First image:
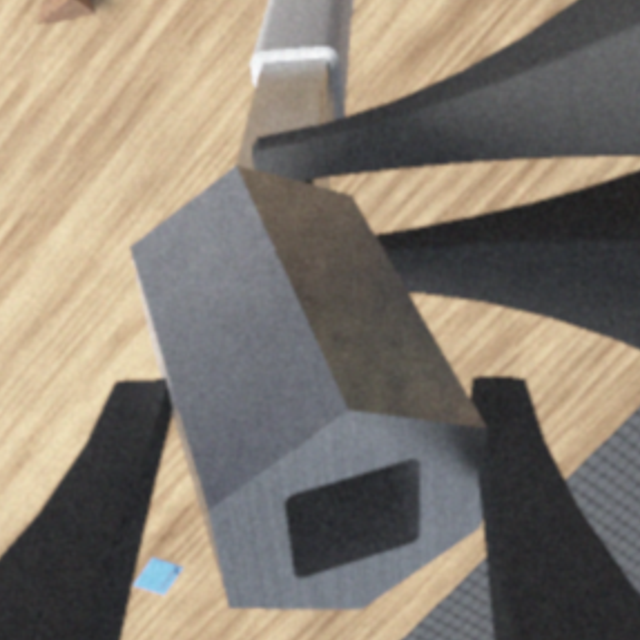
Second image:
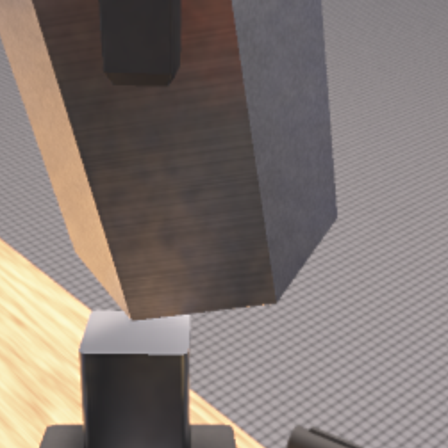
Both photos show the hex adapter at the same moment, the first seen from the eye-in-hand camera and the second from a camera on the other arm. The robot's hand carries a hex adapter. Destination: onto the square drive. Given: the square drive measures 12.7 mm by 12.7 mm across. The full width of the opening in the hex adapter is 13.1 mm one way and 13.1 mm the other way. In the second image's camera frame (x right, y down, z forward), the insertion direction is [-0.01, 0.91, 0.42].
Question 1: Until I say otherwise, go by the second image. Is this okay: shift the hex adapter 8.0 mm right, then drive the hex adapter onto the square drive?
Not yet. That move goes the wrong way. Tilt the hex adapter's back end 10.8° right and 18.8° to the far side, pivoting on its leading end. Shift the hex adapter 8.0 mm left. Then push it straight on.
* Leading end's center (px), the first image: (249,269)
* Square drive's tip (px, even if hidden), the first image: (267,275)
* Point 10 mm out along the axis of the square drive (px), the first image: (261,316)
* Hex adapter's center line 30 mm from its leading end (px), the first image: (325,448)
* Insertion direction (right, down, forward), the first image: [-0.01, -0.54, 0.84]
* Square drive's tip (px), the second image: (137,331)
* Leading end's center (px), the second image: (204,237)
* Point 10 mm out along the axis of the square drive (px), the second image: (135,253)
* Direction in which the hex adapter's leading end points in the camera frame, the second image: [0.16, 0.71, 0.69]
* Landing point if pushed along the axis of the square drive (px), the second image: (203,331)
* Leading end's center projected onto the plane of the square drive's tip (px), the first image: (259,221)
